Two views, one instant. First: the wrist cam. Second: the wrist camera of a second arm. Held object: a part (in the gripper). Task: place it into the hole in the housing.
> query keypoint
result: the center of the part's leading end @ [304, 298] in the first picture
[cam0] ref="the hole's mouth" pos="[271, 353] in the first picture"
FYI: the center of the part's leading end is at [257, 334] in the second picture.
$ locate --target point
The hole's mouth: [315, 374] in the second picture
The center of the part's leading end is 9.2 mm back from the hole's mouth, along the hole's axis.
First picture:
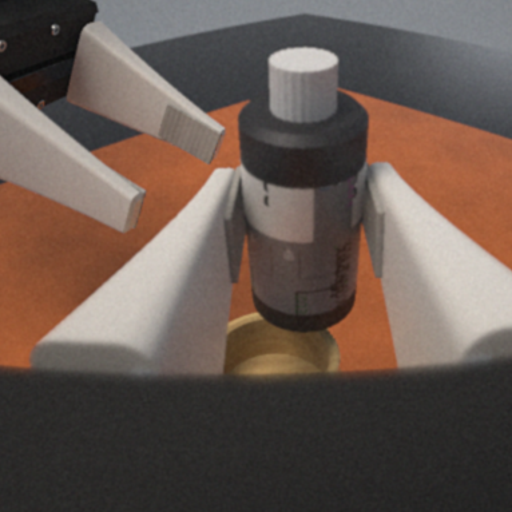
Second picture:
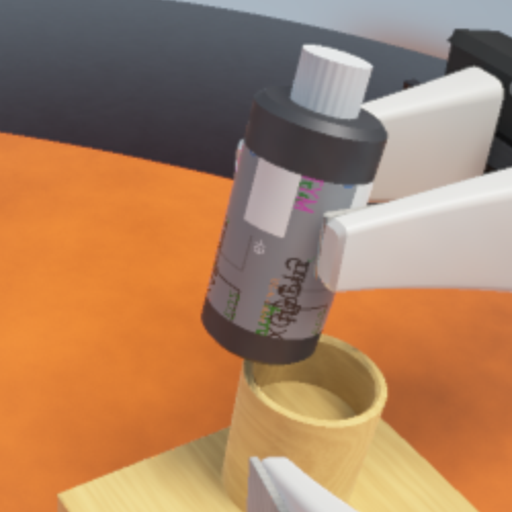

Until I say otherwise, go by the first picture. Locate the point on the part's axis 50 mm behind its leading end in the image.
[303, 153]
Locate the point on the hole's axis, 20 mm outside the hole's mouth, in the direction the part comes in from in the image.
[267, 301]
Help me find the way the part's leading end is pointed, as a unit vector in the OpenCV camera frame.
[-0.01, 0.82, 0.57]
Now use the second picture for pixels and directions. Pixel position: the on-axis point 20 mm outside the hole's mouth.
[331, 313]
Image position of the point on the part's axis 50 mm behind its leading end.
[310, 155]
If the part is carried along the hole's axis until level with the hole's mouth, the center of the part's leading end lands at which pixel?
[252, 362]
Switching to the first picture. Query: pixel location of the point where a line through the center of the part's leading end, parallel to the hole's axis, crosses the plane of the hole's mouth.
[304, 321]
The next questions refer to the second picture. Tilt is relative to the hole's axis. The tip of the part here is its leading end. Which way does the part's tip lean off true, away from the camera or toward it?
Toward
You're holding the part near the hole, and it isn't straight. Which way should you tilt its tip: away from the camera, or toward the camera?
away
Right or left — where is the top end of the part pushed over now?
It is pushed over to the right.
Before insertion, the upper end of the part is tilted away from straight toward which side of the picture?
Right
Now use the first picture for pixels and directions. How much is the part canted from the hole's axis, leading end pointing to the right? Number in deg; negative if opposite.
0
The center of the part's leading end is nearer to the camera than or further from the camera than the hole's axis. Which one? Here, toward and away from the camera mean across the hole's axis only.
further
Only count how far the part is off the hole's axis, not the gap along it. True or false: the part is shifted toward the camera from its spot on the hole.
False
